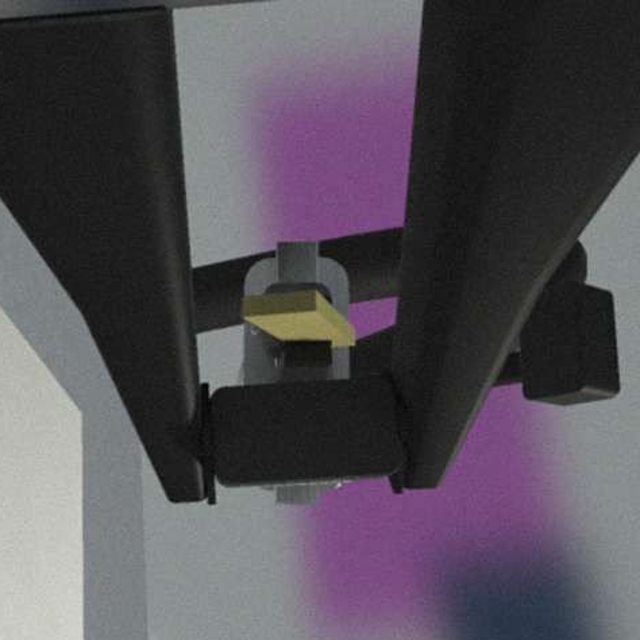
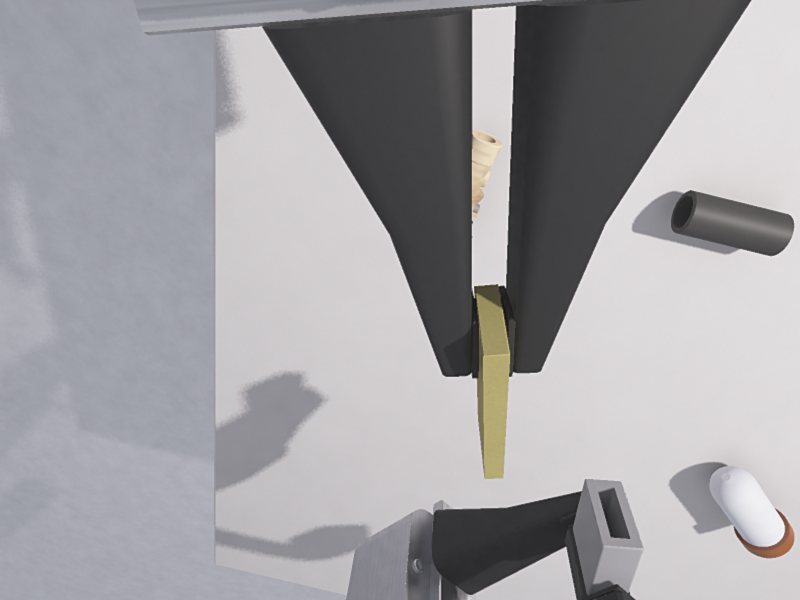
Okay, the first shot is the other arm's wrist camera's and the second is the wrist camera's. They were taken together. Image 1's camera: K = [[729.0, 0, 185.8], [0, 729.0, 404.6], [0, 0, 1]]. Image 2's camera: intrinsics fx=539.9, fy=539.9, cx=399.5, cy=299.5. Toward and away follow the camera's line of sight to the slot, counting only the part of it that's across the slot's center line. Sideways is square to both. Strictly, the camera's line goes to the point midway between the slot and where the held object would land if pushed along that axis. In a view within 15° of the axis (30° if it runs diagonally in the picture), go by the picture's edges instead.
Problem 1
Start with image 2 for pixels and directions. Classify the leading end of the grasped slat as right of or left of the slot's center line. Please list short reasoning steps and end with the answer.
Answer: Tip at (490, 447), slot at (612, 511)
Gap along the axis ≈ 26.1 mm
Pushed straight in, it lands at (482, 511)
Its miss has a component of 127.8 px left
Scale that way ≈ 3.57 px/mm
Offset = 127.8 / 3.57 = 35.8 mm
Final answer: left
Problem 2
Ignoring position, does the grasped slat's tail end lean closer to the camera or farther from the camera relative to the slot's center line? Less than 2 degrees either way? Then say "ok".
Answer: closer
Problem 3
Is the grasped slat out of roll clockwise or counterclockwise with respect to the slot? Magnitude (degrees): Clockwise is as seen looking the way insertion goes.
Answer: counterclockwise, 4 degrees
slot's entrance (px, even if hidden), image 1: (286, 454)
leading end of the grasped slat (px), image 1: (278, 303)
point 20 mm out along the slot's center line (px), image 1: (278, 465)
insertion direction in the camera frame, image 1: [-0.05, -0.18, -0.98]
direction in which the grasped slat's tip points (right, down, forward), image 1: [-0.37, -0.06, -0.93]
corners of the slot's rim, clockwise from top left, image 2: (596, 486), (614, 487), (630, 539), (610, 537)
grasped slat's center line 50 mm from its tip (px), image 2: (490, 338)
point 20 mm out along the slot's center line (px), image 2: (626, 463)
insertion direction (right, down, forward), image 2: [0.00, 0.86, 0.50]
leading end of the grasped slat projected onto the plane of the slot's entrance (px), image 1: (288, 261)
